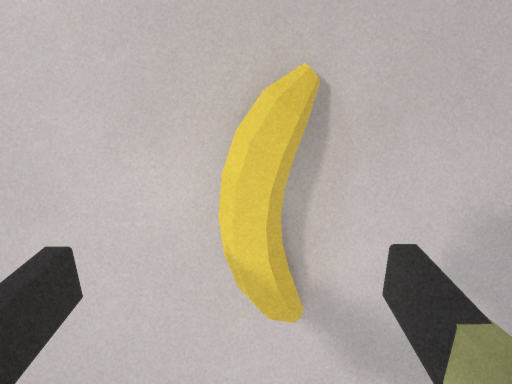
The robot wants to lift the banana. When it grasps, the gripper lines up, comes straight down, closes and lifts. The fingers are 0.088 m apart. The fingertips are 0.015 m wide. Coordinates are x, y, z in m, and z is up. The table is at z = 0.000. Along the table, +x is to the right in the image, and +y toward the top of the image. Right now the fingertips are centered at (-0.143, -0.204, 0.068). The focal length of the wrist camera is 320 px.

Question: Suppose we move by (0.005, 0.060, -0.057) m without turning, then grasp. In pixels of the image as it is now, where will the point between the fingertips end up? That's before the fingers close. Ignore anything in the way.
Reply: (251, 56)

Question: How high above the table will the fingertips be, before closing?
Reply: 0.010 m

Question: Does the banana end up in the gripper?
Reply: No.

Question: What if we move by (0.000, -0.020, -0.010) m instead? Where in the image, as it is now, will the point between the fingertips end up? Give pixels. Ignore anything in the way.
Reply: (235, 307)

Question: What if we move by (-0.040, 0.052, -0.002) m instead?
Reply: (59, 79)
